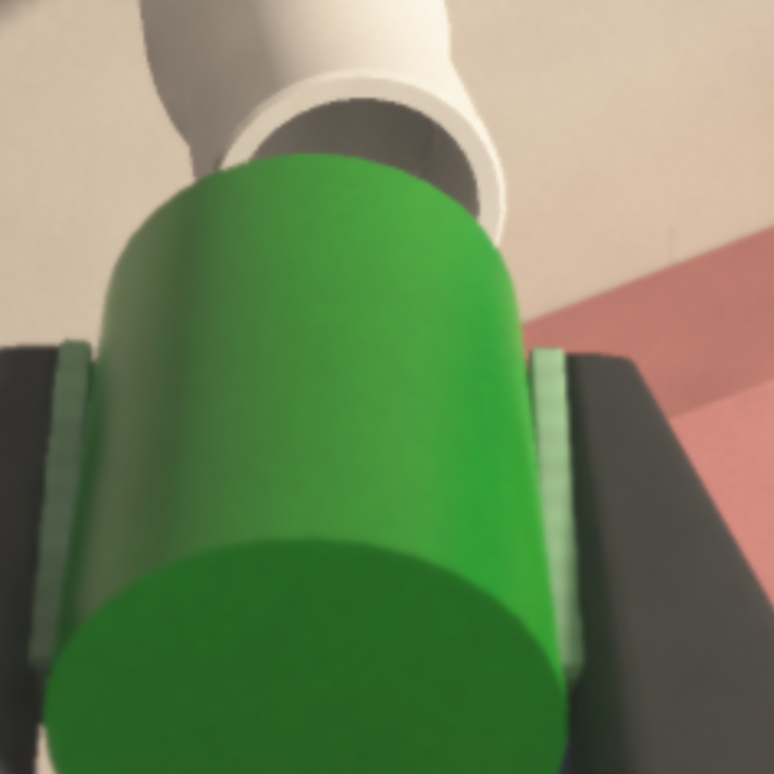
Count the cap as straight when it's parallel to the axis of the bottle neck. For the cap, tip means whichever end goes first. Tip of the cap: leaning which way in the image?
Right

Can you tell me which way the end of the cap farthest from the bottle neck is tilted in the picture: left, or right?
Left

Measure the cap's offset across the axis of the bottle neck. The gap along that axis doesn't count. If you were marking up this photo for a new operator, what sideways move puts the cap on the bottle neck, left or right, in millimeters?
Right, 4.3 mm

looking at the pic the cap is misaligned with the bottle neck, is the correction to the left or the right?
to the right

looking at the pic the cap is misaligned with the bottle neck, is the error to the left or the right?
to the left

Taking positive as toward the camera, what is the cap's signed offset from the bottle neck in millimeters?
-1.6 mm

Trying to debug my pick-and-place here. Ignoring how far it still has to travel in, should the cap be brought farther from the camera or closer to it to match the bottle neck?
Closer

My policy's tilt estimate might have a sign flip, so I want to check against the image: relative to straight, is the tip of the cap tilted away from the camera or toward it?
The tip is tilted toward the camera.
